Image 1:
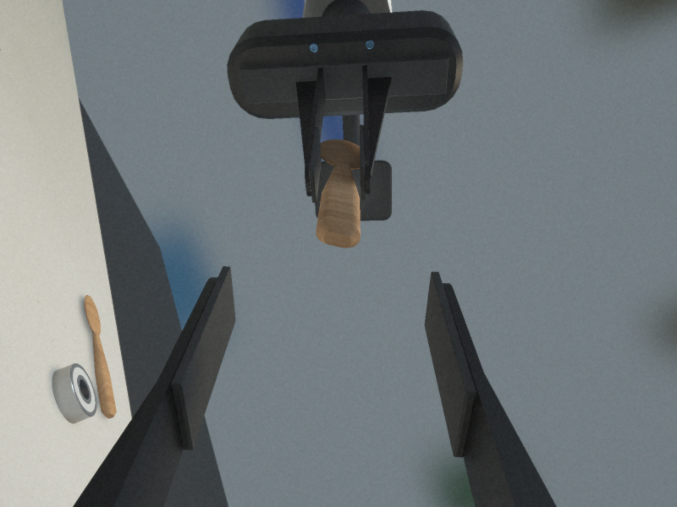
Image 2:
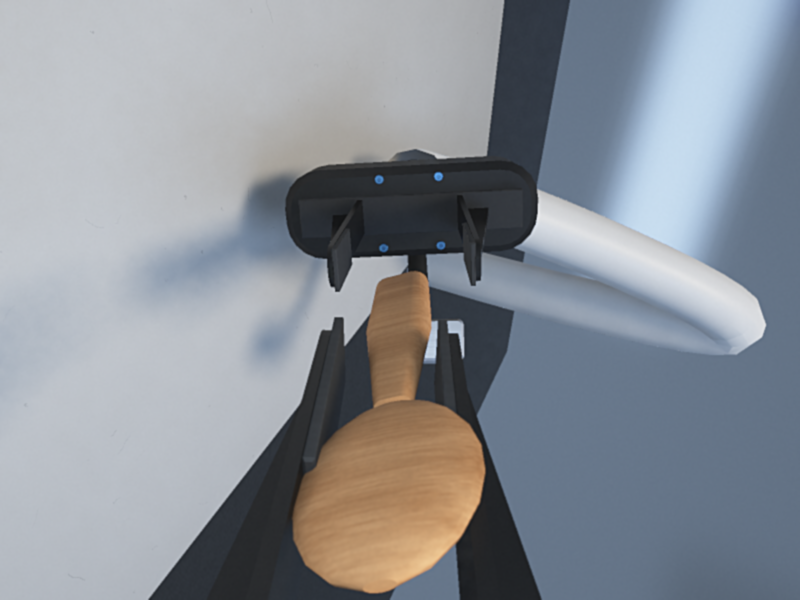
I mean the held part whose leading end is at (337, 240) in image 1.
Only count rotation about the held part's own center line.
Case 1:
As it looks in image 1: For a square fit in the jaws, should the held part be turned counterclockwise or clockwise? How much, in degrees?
16° counterclockwise
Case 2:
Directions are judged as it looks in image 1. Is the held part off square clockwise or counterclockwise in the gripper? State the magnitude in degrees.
16° clockwise
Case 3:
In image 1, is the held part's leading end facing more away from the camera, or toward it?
toward
